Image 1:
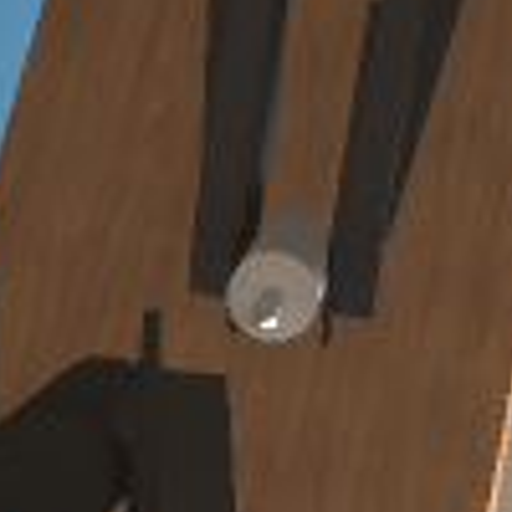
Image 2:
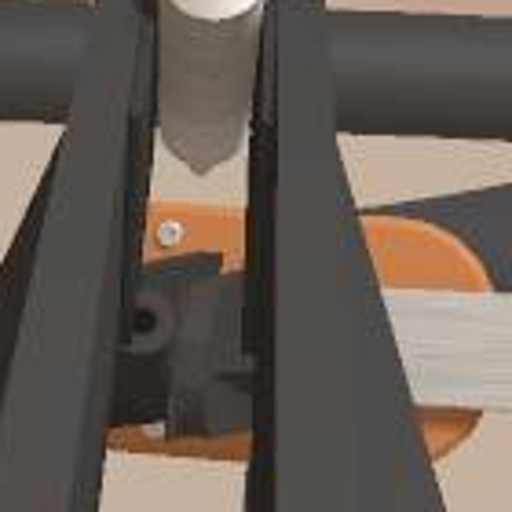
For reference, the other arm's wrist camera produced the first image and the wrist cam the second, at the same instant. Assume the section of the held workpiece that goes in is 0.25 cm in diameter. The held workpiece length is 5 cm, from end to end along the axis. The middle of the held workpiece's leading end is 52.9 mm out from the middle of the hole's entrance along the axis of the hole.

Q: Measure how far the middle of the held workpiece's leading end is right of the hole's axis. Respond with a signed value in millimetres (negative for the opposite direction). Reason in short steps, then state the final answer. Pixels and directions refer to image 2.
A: Tip at (199, 176), hole at (141, 320)
Gap along the axis ≈ 52.9 mm
Pushed straight in, it lands at (182, 330)
Its miss has a component of 41.7 px right
Scale that way ≈ 8.1 px/mm
Offset = 41.7 / 8.1 = 5.1 mm
=> 5.1
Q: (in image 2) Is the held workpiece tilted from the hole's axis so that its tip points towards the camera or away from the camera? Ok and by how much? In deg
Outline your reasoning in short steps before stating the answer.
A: Tip at (199, 176)
30 mm back along its center line: (207, 61)
If it were straight, that would be at (214, 47)
The difference has a component of 13.7 px towards the camera
At about 10.61 px/mm, that's 13.7 / 10.61 = 1.3 mm
Its rear end leans asin(1.3 / 30) = 2° that way, so its tip points away from the camera
=> 2° away
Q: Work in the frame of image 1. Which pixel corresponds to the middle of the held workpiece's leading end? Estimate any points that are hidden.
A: (258, 323)
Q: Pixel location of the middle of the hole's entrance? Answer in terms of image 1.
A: (104, 419)
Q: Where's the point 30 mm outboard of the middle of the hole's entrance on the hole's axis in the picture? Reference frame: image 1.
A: (163, 358)
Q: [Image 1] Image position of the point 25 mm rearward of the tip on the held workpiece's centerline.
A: (281, 279)
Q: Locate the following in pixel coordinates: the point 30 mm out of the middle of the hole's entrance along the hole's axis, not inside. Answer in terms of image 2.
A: (145, 241)
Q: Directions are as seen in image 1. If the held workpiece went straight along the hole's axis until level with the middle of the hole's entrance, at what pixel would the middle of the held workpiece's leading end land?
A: (181, 419)
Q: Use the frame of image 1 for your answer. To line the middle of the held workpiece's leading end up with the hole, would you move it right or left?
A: left
